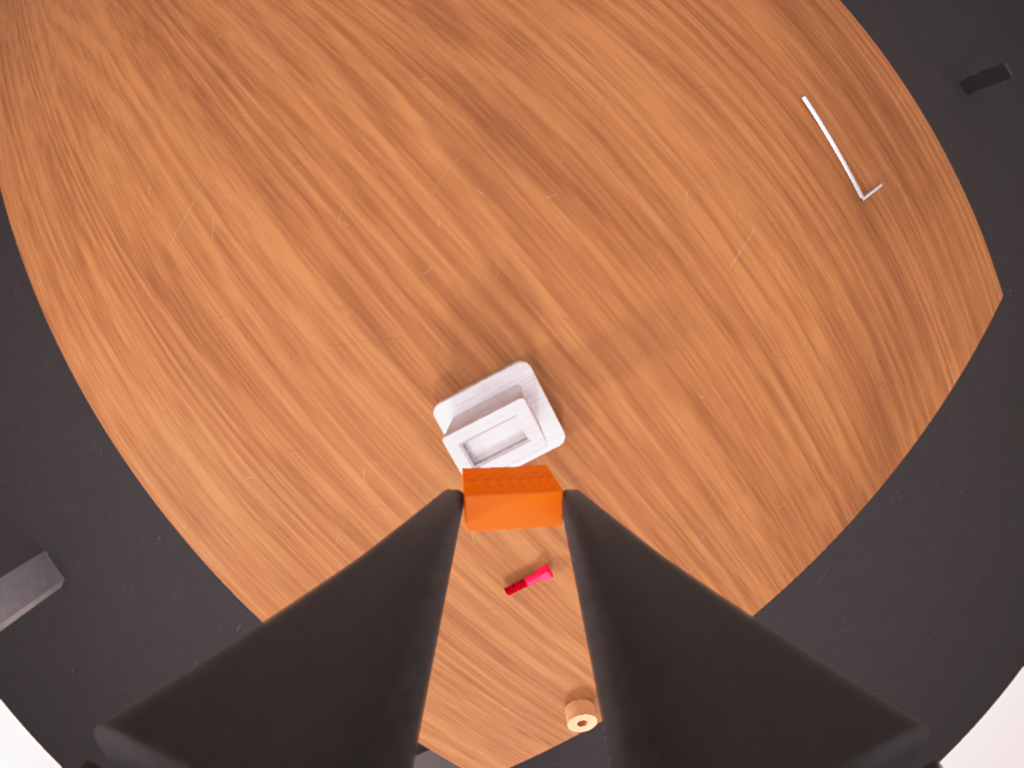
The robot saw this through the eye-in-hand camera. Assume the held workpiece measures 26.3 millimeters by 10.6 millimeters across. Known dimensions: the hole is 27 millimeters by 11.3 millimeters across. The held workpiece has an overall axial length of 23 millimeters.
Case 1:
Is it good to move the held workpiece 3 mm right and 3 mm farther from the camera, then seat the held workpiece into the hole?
Not yet. That move goes the wrong way. Tilt the held workpiece's back end 6 deg left, pivoting on its leading end. Roll it 27 deg counterclockwise, as seen from its back end. Move the held workpiece 3 mm left and 3 mm farther from the camera. Then push it straight in.
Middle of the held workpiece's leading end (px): (504, 482)
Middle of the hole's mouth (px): (495, 442)
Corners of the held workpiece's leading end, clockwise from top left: (461, 467), (545, 464), (545, 495), (463, 499)
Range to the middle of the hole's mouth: 19.9 cm
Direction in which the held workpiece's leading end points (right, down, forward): [-0.13, -0.13, 0.98]
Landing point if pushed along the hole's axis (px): (502, 435)
